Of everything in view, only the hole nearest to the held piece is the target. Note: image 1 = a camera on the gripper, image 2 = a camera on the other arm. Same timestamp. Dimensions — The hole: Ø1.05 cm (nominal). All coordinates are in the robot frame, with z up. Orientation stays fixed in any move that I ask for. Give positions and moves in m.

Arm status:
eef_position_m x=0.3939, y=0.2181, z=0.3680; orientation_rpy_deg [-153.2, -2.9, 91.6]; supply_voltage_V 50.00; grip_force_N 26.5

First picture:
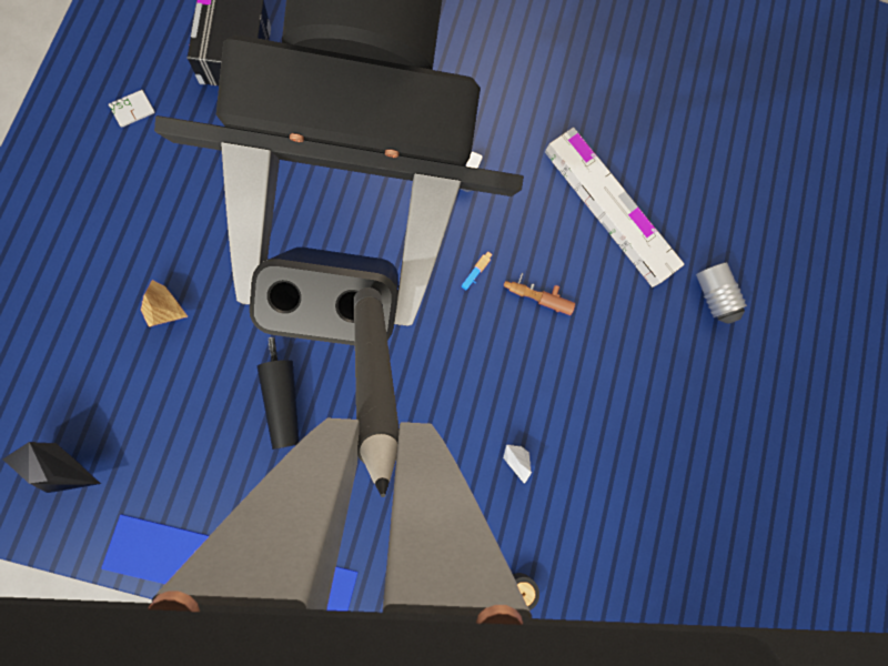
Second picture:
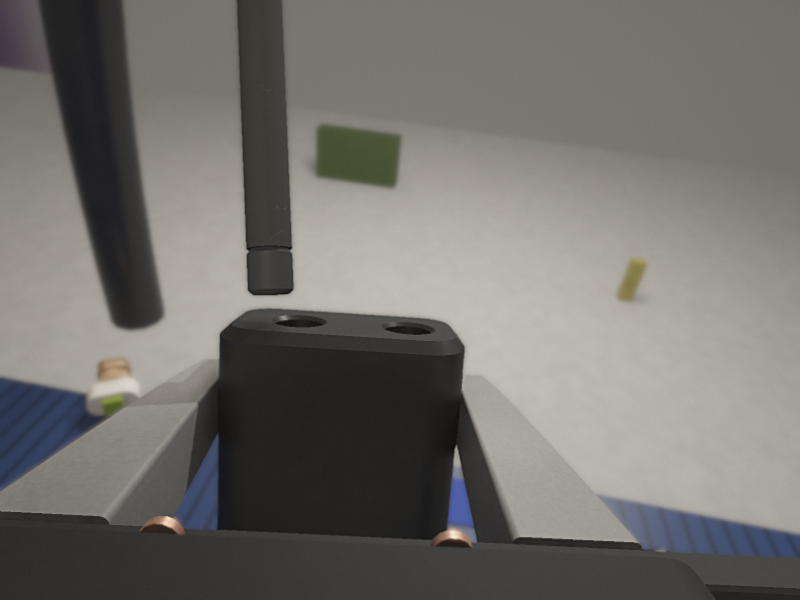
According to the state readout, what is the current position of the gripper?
x=0.3939, y=0.2181, z=0.3680
